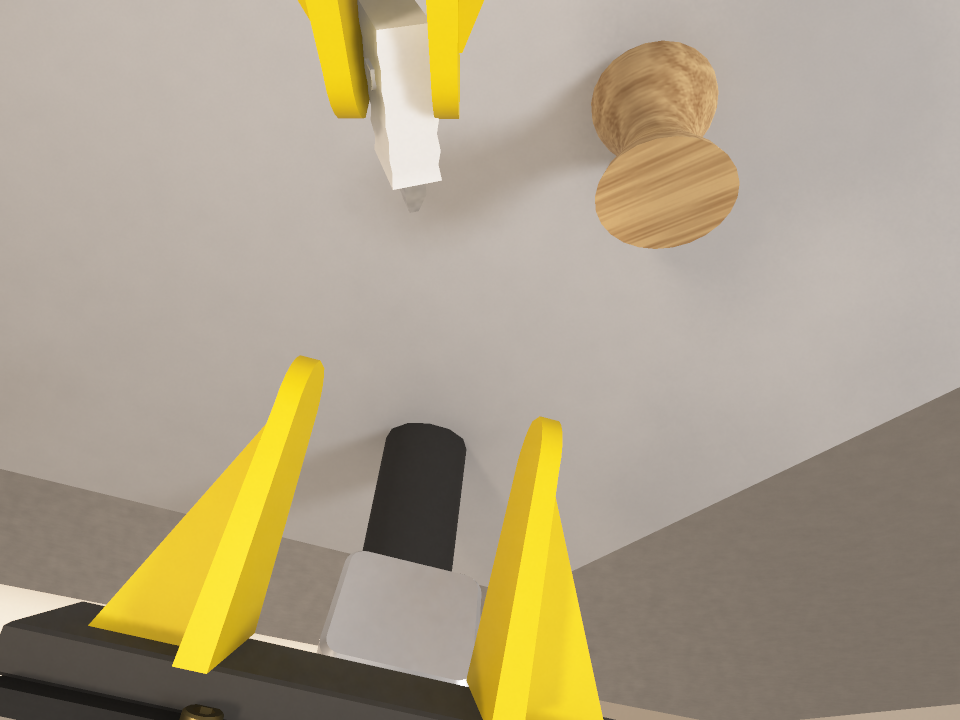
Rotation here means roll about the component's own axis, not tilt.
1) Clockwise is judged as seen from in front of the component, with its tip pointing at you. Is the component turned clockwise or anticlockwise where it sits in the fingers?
Clockwise
